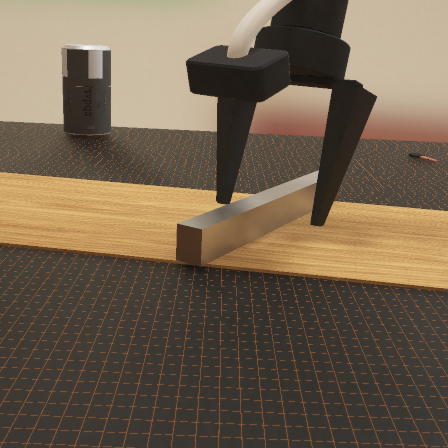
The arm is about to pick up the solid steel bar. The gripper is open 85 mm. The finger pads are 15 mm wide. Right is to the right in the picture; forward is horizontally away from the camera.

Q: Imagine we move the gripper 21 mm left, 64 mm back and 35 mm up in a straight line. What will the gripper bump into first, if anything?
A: Nothing
